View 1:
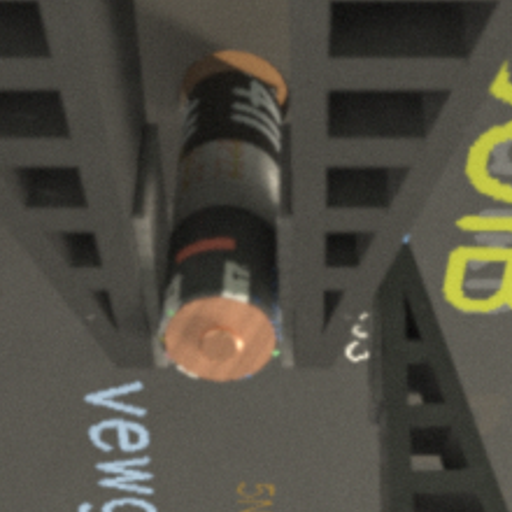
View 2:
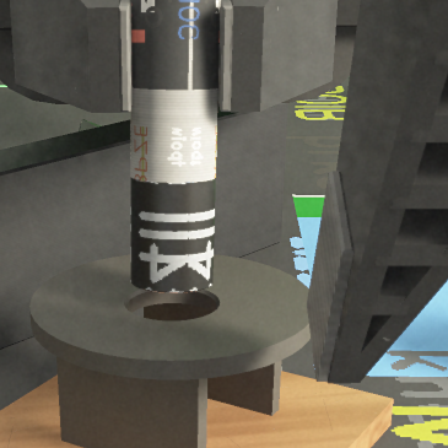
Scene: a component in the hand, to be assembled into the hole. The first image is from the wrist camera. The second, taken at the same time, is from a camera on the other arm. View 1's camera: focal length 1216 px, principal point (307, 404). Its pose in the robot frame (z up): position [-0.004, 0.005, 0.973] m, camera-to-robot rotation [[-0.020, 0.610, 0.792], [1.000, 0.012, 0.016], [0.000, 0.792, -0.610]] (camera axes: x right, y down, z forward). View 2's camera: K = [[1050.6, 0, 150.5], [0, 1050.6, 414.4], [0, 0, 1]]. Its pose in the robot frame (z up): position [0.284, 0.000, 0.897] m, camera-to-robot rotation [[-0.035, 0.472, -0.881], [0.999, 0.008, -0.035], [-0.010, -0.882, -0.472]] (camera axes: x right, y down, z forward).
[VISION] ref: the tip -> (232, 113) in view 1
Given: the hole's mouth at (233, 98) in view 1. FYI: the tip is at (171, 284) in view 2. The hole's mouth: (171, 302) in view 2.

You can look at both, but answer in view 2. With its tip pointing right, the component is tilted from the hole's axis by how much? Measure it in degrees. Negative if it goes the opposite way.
-1
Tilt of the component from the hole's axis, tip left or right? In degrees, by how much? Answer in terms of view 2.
1 degree left
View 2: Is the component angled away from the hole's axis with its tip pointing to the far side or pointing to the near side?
Near side
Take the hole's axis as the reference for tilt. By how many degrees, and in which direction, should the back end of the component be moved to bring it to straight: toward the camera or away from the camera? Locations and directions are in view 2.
8°, toward the camera
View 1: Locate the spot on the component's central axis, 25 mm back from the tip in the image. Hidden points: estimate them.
(227, 214)
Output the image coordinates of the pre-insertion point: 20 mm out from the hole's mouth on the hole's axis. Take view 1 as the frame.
(228, 191)
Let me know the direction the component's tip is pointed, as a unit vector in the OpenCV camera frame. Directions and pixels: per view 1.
[-0.01, -0.70, 0.71]
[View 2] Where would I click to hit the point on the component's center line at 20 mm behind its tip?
(173, 167)
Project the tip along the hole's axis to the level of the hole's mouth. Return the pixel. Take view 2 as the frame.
(171, 302)
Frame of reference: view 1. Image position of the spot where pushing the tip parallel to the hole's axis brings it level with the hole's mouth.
(233, 98)
